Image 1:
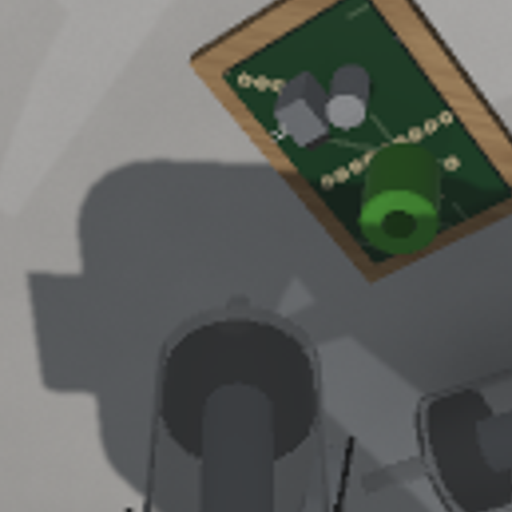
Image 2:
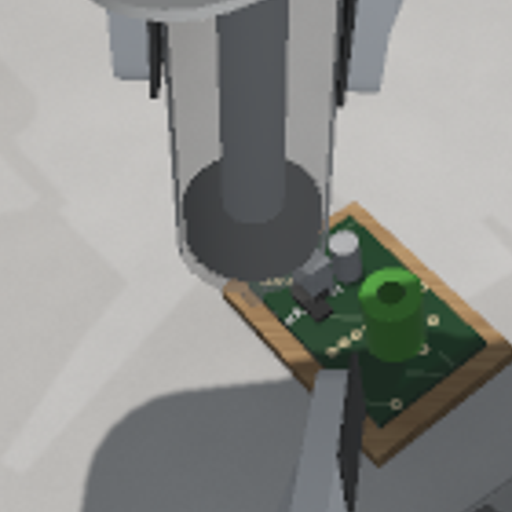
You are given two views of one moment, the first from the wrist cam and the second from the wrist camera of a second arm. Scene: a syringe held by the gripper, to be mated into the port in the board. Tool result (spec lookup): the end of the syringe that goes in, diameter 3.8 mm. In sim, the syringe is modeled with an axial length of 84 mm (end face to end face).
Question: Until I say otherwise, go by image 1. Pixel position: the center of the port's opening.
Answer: (398, 224)

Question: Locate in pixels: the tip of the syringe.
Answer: (239, 304)

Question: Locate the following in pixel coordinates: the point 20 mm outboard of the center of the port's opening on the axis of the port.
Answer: (389, 313)

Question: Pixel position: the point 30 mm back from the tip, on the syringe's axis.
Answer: (237, 452)

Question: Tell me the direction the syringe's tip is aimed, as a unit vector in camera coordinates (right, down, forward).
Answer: [0.04, -0.55, 0.83]

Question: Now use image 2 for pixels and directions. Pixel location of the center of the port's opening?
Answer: (391, 292)

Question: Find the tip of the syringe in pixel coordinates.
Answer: (253, 299)

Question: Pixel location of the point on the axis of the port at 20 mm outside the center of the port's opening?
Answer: (383, 216)

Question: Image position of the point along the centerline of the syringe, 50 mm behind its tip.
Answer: (252, 49)

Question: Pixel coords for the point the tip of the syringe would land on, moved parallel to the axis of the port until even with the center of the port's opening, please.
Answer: (264, 340)

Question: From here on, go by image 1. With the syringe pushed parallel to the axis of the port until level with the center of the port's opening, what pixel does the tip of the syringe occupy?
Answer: (251, 255)

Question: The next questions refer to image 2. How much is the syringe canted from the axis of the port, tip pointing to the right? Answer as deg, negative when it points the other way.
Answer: -9

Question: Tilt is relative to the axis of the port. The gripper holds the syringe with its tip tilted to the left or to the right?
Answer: The tip is tilted to the left.

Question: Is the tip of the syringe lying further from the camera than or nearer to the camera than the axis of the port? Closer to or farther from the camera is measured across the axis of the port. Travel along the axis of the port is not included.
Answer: nearer

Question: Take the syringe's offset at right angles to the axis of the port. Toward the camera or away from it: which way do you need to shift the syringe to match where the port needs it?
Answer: Away
